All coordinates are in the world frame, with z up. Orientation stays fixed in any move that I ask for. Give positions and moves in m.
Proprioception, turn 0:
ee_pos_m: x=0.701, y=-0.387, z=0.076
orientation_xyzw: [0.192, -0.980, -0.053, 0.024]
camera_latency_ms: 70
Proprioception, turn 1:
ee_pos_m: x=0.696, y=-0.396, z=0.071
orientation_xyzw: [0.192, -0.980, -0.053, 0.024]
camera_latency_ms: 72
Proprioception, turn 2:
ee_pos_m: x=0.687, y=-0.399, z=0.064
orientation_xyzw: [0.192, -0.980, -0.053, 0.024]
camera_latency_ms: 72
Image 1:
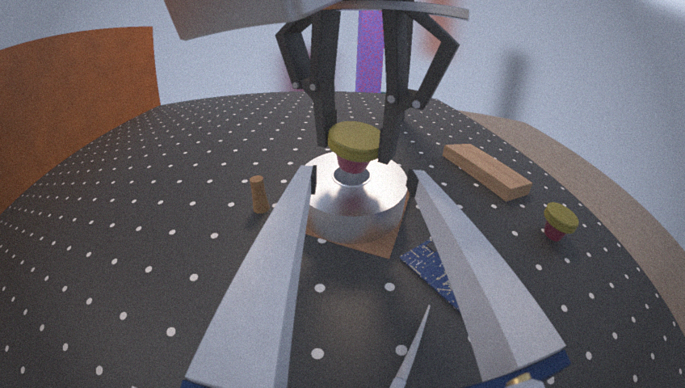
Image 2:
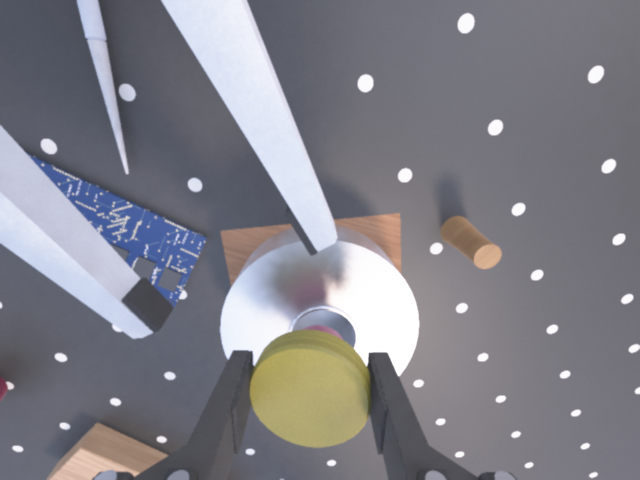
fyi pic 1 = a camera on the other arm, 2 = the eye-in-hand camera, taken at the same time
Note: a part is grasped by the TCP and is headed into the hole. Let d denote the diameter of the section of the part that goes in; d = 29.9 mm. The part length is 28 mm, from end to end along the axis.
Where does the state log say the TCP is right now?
x=0.687, y=-0.399, z=0.064

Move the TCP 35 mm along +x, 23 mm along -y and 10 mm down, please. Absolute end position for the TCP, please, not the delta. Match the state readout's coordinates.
x=0.722, y=-0.422, z=0.054

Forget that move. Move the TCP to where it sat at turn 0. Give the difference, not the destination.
x=0.014, y=0.012, z=0.012
